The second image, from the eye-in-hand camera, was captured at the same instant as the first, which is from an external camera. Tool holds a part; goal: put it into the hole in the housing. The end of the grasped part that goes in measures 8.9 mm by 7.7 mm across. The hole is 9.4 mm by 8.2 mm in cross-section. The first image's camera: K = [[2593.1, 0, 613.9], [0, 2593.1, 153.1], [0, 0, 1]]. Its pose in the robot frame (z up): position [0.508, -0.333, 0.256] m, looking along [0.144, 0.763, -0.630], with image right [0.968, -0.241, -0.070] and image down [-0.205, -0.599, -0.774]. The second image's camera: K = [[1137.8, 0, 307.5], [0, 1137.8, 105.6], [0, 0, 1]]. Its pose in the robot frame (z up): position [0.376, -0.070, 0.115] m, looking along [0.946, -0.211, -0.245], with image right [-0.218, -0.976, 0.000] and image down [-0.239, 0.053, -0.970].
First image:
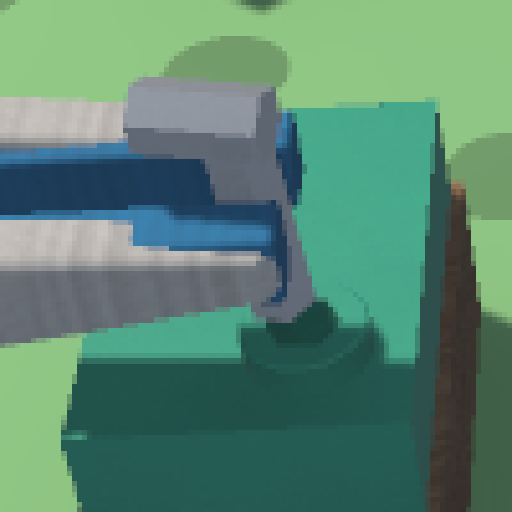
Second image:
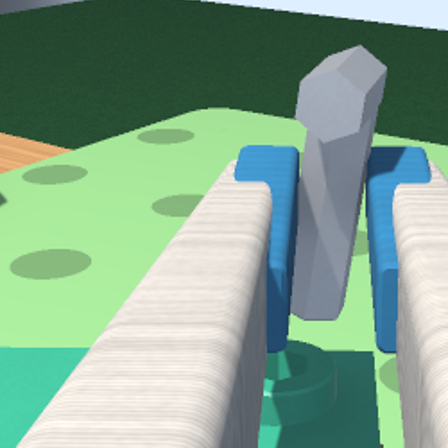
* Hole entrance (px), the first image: (302, 322)
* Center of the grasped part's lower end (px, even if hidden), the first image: (282, 297)
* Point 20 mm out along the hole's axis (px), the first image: (277, 196)
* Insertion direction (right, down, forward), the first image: [0.07, 0.77, 0.63]
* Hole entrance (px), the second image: (276, 364)
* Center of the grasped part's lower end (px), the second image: (311, 309)
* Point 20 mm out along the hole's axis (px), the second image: (275, 222)
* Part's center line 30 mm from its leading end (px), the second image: (347, 89)
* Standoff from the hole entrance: 0.8 cm
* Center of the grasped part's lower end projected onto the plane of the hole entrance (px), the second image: (311, 367)
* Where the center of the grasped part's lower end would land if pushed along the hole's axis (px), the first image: (292, 349)
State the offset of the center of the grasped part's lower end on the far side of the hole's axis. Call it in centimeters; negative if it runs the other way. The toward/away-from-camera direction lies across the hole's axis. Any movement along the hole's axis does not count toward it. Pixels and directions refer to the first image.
-0.4
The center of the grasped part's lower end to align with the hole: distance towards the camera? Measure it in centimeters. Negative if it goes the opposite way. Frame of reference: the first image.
-0.4
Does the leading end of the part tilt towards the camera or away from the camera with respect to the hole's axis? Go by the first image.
Away
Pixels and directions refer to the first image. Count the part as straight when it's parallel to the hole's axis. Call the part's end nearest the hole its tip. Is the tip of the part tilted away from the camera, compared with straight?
Yes
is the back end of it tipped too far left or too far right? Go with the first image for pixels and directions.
left
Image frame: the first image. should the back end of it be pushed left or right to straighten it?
right
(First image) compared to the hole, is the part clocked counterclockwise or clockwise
clockwise
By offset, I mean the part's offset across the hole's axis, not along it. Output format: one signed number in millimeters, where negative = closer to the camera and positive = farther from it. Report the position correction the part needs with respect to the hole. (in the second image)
1
